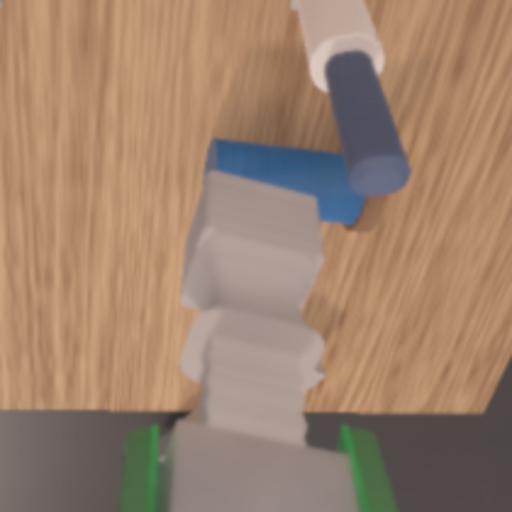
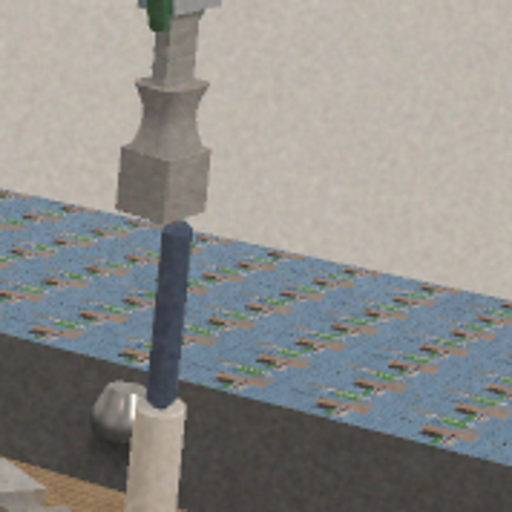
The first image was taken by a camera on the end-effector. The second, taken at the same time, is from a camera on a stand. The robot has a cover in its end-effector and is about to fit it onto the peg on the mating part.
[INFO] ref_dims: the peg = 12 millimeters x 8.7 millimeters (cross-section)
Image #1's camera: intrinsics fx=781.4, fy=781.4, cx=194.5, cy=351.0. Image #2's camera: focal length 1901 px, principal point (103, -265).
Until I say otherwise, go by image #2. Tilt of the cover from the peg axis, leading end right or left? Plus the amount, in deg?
0°
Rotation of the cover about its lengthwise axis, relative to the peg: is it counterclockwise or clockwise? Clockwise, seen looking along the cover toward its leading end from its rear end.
clockwise
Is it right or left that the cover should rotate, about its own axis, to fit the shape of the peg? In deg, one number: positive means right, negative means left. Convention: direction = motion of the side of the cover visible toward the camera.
23
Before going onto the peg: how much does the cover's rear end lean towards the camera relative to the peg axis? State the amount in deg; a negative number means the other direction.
1
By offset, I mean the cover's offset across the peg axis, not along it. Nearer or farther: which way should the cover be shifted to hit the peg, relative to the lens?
Farther
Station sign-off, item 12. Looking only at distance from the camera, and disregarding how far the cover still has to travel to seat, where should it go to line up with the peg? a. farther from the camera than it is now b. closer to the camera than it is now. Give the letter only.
a
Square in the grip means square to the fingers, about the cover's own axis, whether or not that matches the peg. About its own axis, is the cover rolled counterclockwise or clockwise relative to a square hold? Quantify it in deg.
clockwise, 14°
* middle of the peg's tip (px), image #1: (381, 181)
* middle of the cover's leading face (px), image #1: (249, 222)
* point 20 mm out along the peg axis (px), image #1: (398, 240)
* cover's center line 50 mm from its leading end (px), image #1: (251, 419)
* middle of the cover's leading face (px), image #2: (160, 210)
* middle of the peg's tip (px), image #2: (178, 222)
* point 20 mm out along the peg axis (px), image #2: (184, 156)
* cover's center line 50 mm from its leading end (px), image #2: (176, 36)
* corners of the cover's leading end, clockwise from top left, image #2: (113, 209), (156, 195), (207, 211), (164, 225)
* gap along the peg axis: 10 mm
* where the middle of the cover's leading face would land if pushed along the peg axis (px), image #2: (157, 246)
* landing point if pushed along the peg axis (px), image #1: (247, 192)
